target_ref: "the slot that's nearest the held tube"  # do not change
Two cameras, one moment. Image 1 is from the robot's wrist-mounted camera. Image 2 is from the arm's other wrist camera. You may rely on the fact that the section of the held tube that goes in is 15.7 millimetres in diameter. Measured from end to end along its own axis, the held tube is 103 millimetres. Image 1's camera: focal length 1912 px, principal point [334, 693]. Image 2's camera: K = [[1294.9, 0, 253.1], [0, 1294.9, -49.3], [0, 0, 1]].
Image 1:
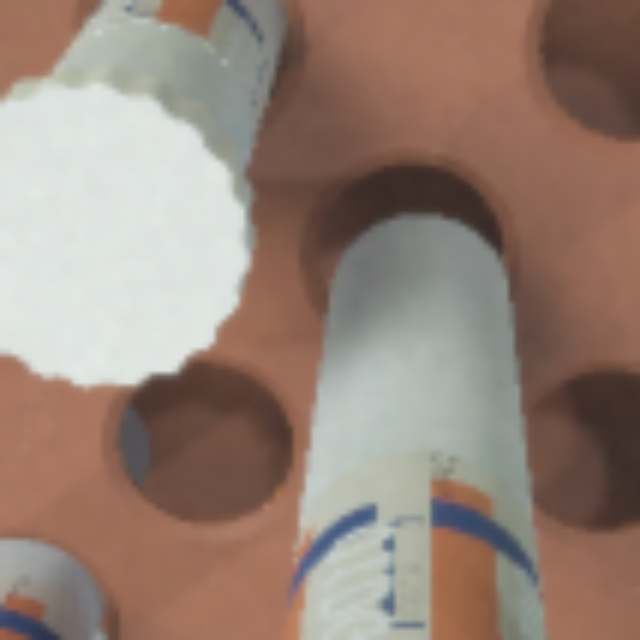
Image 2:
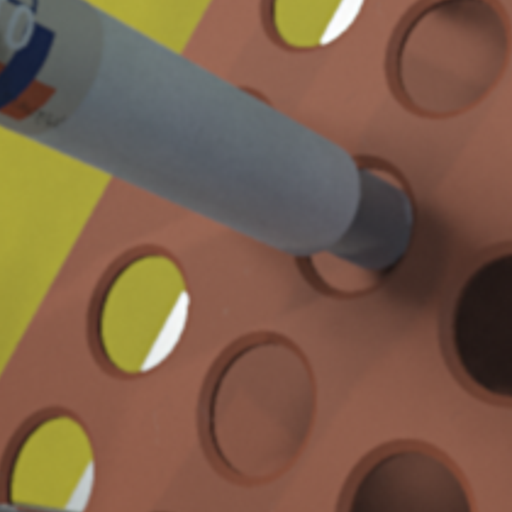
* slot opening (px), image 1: [409, 260]
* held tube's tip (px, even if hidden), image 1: [419, 298]
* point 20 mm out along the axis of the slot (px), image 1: [407, 335]
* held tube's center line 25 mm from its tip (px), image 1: [418, 407]
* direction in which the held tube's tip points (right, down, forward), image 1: [0.04, -0.52, 0.85]
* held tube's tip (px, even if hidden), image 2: [313, 199]
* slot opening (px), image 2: [352, 225]
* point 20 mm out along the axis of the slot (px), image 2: [270, 184]
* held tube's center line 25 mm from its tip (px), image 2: [198, 141]
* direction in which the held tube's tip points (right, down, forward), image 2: [0.59, 0.41, 0.70]
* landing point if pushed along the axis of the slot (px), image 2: [358, 222]
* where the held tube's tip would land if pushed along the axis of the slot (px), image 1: [420, 258]
